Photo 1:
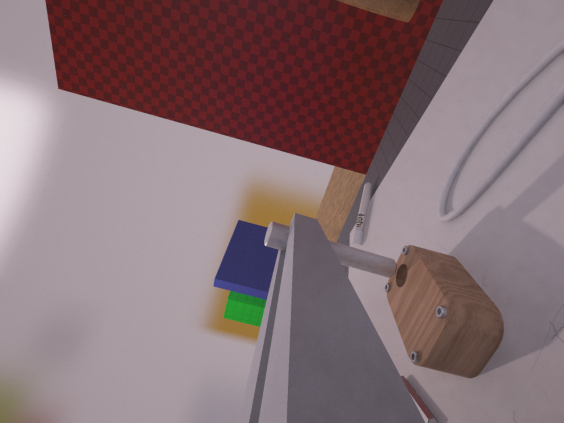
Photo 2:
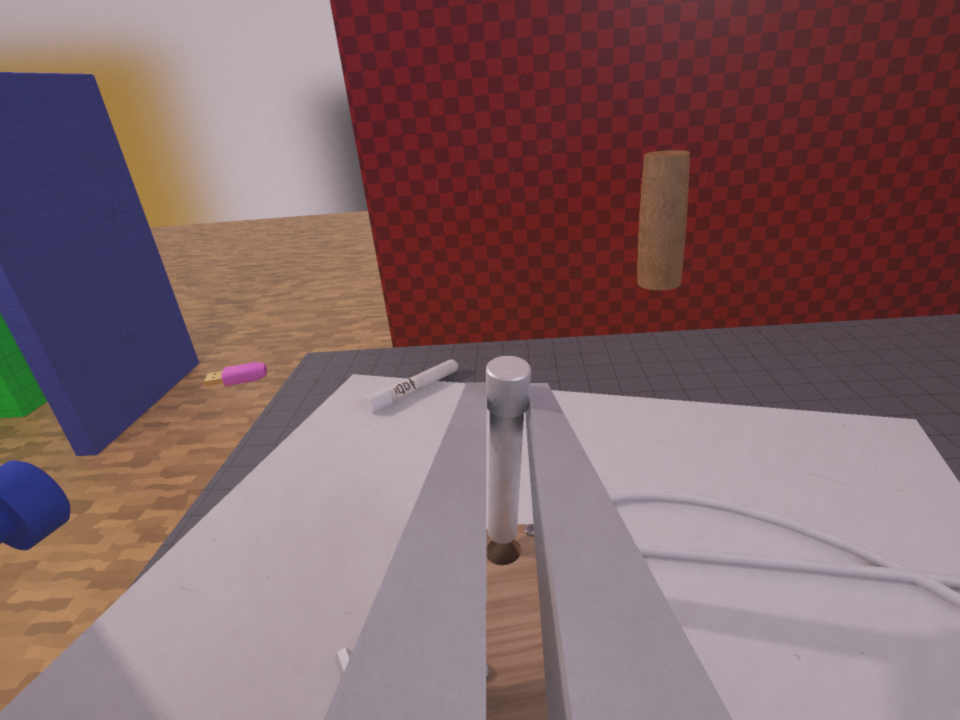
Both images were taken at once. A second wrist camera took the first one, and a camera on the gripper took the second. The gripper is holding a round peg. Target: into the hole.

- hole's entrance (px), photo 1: (401, 275)
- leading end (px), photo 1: (392, 268)
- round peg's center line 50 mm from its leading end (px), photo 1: (308, 244)
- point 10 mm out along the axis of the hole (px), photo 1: (384, 270)
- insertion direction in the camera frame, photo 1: [0.96, 0.26, 0.05]
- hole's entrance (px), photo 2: (503, 550)
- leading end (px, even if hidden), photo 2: (502, 533)
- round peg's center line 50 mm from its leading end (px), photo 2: (506, 426)
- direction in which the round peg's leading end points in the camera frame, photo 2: [-0.01, 0.85, 0.53]
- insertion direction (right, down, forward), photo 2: [0.08, 0.89, 0.45]
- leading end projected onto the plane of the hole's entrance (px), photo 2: (503, 543)
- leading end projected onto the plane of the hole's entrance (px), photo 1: (400, 270)
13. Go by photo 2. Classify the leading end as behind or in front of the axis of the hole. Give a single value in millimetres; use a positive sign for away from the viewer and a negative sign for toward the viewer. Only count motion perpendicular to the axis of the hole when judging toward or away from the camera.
3.6
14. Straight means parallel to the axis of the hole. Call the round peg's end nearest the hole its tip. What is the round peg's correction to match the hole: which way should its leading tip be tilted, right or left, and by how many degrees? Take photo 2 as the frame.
Right, 5 degrees
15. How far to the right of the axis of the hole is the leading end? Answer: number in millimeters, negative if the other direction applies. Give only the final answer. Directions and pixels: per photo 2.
0.3
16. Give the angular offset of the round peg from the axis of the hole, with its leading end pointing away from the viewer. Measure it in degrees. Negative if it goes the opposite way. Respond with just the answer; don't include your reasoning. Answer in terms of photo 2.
6
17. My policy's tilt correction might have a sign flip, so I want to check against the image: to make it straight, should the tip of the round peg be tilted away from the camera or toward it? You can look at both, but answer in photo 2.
The tip should be tilted toward the camera.
